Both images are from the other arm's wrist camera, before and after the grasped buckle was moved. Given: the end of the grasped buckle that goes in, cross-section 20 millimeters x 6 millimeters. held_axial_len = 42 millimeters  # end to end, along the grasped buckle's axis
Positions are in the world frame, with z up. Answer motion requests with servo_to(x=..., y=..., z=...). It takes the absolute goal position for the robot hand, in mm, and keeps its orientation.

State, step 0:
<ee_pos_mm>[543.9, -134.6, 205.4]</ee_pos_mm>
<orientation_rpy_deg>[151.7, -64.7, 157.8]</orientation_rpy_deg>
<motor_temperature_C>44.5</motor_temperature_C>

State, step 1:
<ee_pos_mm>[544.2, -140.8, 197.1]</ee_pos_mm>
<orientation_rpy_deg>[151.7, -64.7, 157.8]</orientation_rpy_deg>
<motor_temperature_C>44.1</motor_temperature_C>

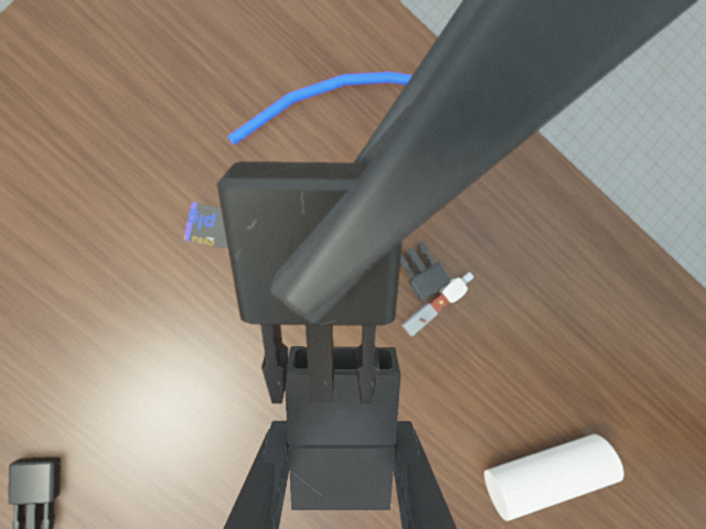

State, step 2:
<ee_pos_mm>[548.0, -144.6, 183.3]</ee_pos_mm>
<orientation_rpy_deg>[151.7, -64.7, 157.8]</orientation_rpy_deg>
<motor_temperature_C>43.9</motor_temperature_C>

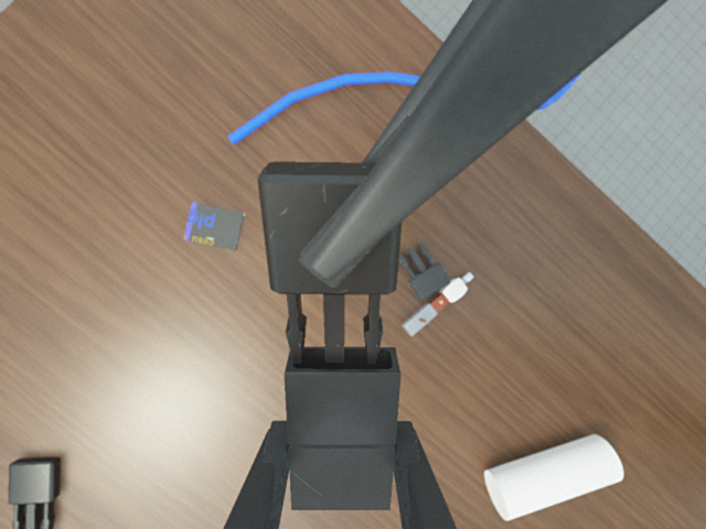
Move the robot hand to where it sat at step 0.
servo_to(x=543.9, y=-134.6, z=205.4)

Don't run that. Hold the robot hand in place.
servo_to(x=548.0, y=-144.6, z=183.3)
